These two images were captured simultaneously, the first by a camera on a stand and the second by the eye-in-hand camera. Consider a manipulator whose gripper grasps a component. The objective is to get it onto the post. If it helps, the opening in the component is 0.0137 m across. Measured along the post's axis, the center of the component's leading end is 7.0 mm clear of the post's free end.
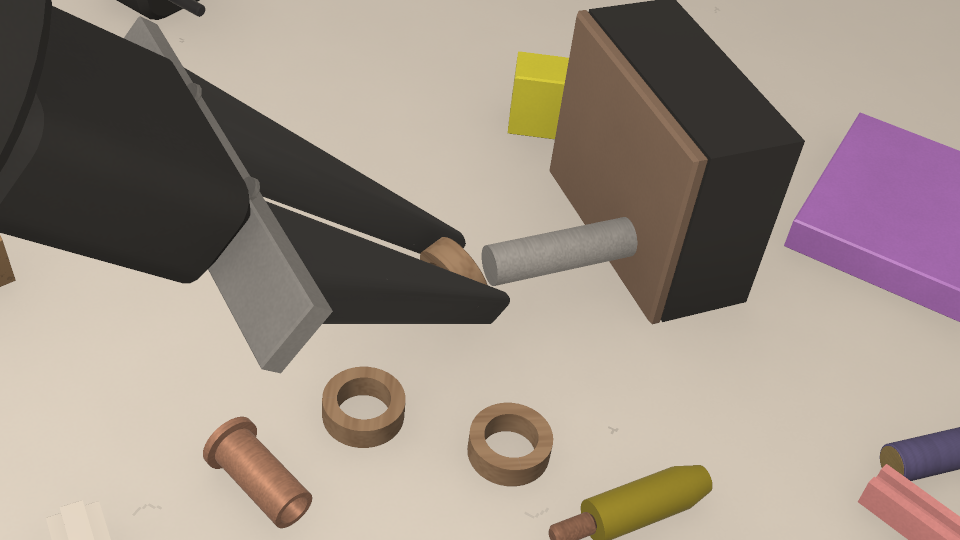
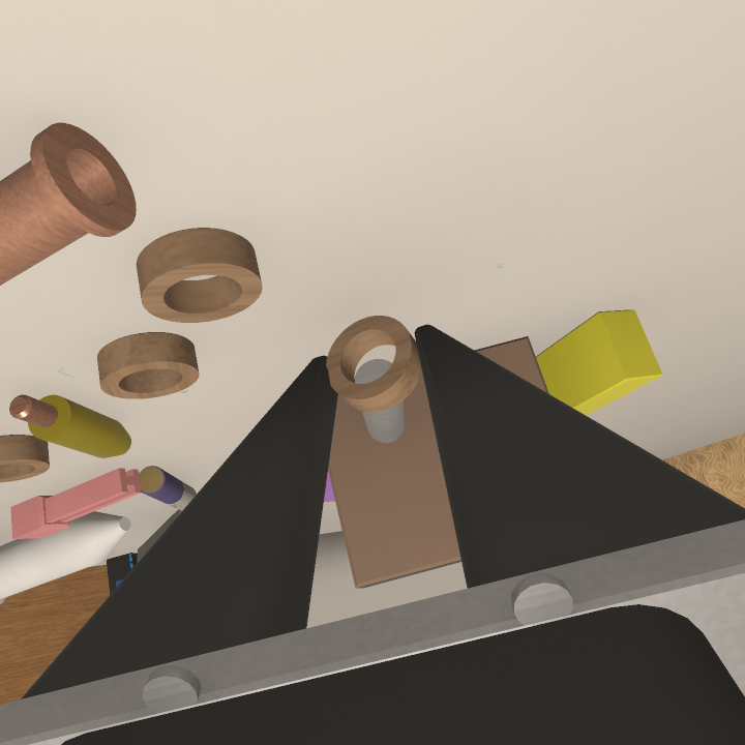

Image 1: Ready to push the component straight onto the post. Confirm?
No. Tilt the component's rear end 24 deg up in the image, pivoting on its leading end. Move the component 0.8 mm down in the image and 0.8 mm toward the camera. Then slide it straight on.
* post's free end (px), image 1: [489, 265]
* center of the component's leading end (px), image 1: [464, 268]
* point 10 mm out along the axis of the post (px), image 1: [455, 272]
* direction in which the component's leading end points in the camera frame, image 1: [0.75, -0.57, 0.32]
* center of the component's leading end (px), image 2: [380, 370]
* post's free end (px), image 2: [378, 381]
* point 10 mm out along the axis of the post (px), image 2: [375, 367]
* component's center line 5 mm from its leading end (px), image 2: [371, 360]
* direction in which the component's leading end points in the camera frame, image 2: [0.42, 0.45, 0.79]
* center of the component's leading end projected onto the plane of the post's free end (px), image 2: [382, 380]
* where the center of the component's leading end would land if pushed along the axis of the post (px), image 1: [488, 263]
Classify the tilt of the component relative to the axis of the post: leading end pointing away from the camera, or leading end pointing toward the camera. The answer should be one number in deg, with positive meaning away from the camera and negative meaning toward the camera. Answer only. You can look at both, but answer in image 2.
-14
